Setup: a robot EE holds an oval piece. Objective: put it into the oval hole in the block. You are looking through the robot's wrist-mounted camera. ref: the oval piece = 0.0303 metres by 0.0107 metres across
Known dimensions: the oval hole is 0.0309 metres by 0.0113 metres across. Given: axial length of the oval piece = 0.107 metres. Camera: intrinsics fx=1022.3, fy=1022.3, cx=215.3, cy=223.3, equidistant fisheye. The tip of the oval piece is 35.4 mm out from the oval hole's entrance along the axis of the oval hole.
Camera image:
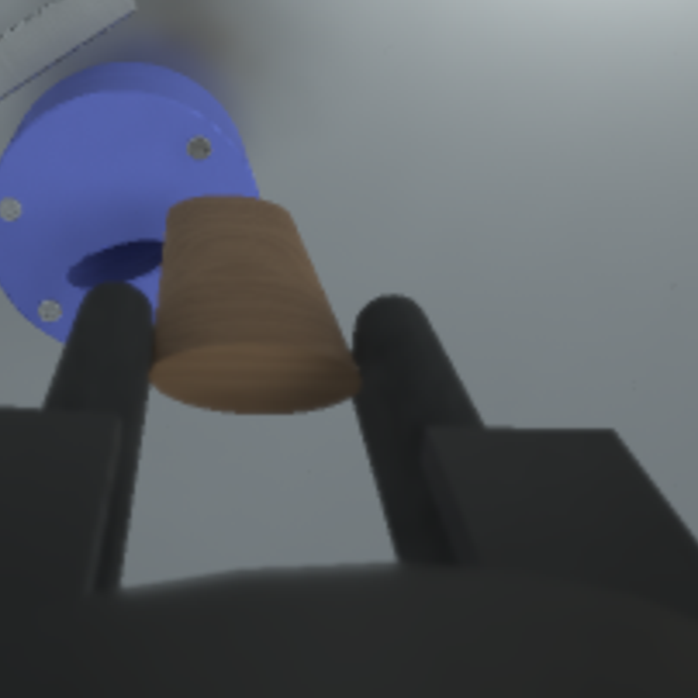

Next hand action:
Swing the oval piece's tail end 6° farther from the camera, pivoting on its tip. Turn it 21° counterclockwise, as seen from its tail end. Move the oval piece 29.4 mm left and 25.2 mm farther from the camera. Then slide it straight in.
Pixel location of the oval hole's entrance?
(118, 265)
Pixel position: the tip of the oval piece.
(229, 216)
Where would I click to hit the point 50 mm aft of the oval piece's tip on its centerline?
(238, 272)
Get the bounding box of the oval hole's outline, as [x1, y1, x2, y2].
[67, 241, 170, 289]
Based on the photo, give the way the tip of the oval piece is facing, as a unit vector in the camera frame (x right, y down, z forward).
[-0.02, -0.22, 0.97]
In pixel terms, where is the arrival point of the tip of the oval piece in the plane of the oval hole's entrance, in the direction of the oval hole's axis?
(220, 176)
